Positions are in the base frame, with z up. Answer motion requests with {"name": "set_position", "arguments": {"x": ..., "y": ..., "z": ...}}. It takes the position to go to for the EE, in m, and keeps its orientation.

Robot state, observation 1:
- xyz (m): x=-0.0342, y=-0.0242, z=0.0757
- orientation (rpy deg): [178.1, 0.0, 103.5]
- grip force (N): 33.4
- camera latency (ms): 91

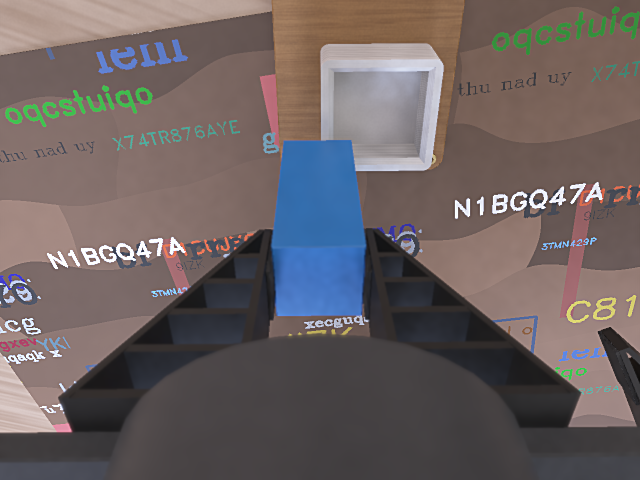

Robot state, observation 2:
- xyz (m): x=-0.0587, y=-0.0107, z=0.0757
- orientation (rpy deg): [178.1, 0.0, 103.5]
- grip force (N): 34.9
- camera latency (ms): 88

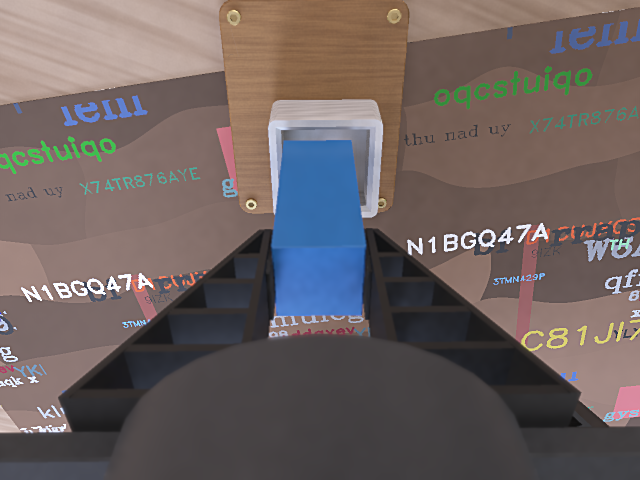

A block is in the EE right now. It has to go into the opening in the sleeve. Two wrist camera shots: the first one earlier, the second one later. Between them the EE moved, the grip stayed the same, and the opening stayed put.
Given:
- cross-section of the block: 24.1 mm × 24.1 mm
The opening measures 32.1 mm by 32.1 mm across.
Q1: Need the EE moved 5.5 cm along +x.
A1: {"name": "set_position", "arguments": {"x": -0.0037, "y": -0.0107, "z": 0.0757}}
